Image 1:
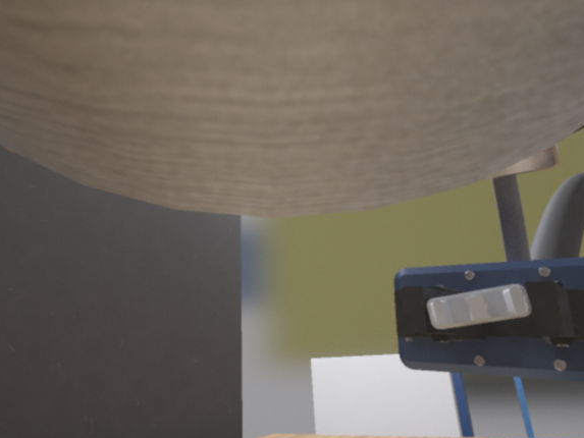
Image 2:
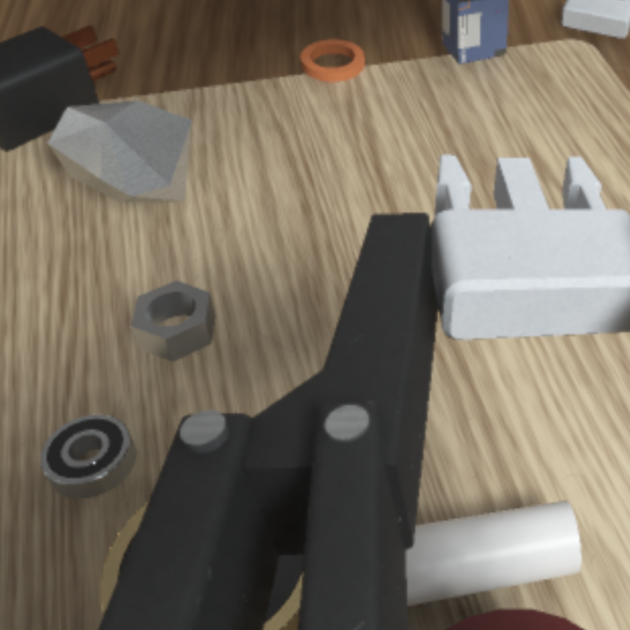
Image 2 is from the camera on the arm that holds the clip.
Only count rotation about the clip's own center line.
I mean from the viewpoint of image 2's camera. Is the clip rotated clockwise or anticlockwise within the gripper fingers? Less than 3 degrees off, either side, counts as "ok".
clockwise
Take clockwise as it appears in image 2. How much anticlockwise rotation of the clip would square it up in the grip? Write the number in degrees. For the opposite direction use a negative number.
9
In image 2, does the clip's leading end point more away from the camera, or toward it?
away
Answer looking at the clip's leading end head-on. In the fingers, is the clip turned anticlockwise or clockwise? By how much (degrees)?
anticlockwise, 9 degrees
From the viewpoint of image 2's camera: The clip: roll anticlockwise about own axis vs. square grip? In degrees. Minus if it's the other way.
-9
